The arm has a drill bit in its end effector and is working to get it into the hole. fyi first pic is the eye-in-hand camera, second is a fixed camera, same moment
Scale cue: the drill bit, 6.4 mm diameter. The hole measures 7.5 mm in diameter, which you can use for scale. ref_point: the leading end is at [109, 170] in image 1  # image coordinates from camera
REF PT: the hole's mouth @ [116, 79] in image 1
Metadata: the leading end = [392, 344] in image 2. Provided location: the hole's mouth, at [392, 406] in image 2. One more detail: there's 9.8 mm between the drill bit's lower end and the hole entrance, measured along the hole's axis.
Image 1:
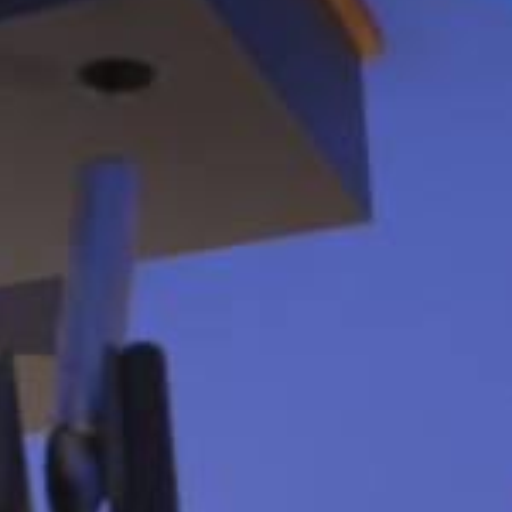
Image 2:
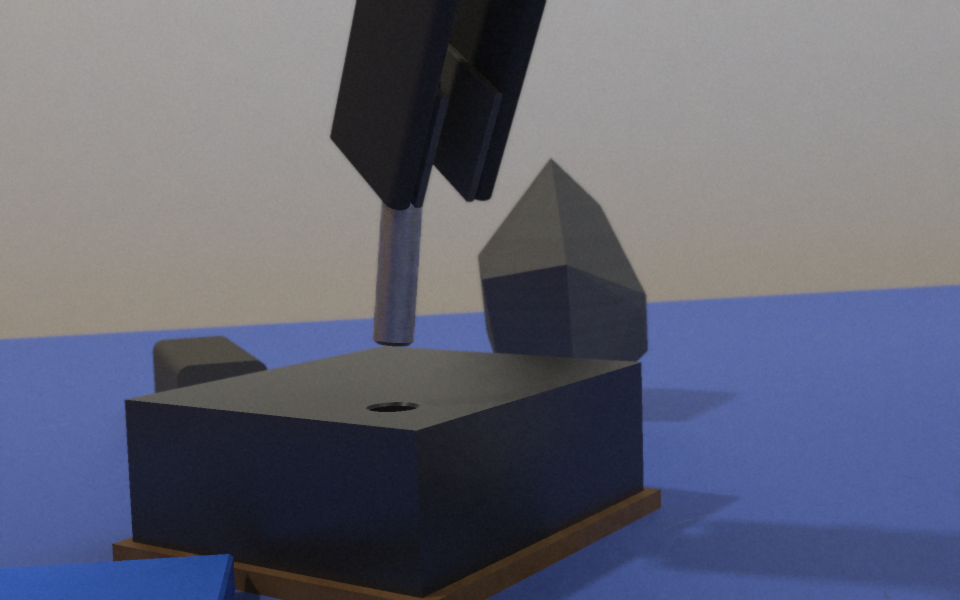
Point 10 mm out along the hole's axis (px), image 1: [116, 169]
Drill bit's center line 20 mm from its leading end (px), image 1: [89, 360]
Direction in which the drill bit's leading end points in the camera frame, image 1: [0.10, -0.91, 0.41]
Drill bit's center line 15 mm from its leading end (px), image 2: [399, 248]
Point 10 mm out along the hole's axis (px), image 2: [390, 343]
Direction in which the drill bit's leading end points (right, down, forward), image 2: [-0.07, 0.99, 0.10]
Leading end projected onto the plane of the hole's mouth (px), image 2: [395, 405]
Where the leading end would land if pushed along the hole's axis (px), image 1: [109, 81]

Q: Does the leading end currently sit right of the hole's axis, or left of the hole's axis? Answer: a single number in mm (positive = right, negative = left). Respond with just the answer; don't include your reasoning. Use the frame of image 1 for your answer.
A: -0.7

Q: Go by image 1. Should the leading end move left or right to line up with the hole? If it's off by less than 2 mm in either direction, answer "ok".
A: ok

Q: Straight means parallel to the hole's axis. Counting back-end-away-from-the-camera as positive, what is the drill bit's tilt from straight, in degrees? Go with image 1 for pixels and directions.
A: -3 degrees

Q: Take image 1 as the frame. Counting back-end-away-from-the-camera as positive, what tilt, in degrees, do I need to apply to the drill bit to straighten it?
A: 3 degrees

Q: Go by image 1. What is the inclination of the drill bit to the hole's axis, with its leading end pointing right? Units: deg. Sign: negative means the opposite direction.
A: 5

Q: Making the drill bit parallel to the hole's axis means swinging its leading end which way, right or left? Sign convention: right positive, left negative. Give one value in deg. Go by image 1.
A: -5

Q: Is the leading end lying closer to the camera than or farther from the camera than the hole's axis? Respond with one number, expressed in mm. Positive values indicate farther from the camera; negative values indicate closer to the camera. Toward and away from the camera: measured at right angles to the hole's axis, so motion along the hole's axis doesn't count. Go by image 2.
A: 0.8

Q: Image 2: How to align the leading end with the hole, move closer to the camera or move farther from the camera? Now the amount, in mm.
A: 0.8 mm closer
